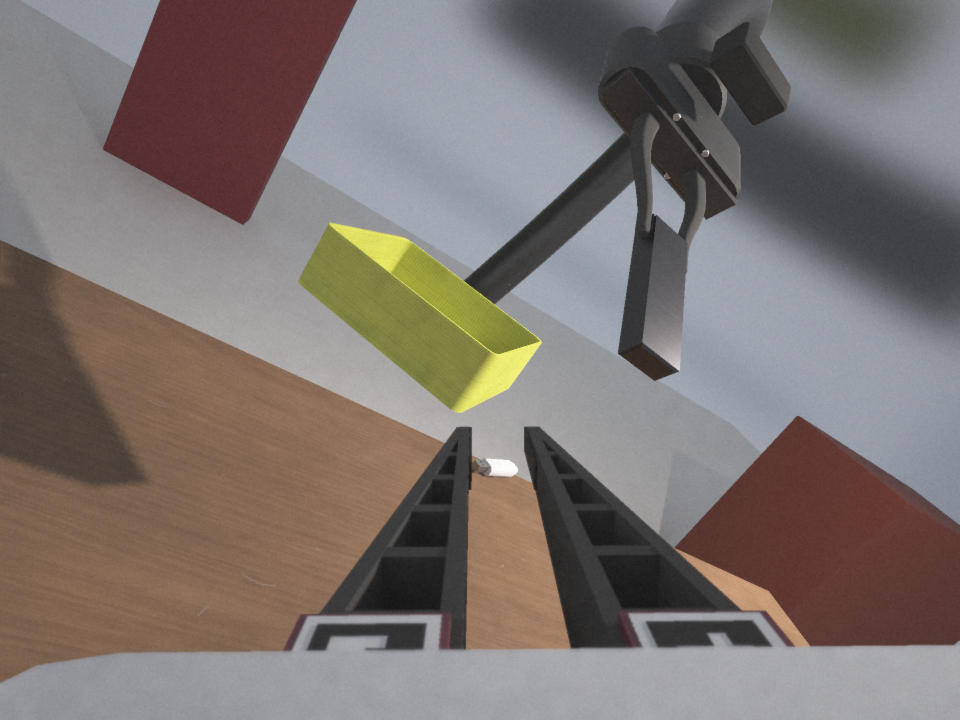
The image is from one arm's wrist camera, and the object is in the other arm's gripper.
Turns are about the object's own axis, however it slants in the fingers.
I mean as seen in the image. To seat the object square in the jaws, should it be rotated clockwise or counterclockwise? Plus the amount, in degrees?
5° clockwise

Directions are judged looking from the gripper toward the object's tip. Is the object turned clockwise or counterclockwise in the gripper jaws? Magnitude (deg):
5° clockwise
